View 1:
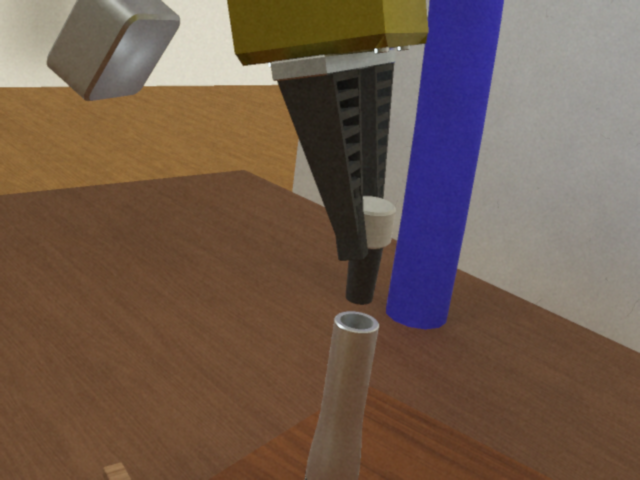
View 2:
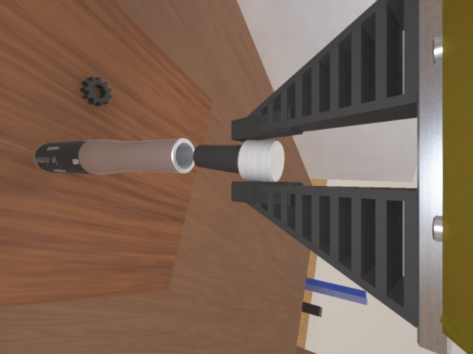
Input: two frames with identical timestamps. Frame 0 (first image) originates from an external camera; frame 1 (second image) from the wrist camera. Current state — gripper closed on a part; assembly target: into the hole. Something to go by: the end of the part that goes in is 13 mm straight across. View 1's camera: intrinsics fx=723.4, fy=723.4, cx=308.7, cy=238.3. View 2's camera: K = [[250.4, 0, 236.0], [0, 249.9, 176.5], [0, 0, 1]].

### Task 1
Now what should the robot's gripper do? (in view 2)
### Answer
Swing the part's back end 4° toward the top of the picture, pivoting on its tip. Move the part 0.7 mm further from the camera. Then slide it straight in.
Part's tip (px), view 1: [358, 297]
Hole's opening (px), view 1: [356, 321]
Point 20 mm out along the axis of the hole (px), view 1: [364, 277]
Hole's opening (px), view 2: [184, 155]
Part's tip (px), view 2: [200, 156]
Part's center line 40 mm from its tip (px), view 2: [275, 162]
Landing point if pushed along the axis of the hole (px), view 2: [184, 156]
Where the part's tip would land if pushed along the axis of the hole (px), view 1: [355, 321]
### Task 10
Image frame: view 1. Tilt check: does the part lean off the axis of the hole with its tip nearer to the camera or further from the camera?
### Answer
Further
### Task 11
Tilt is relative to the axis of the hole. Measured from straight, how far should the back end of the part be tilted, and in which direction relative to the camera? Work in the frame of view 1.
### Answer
4°, away from the camera
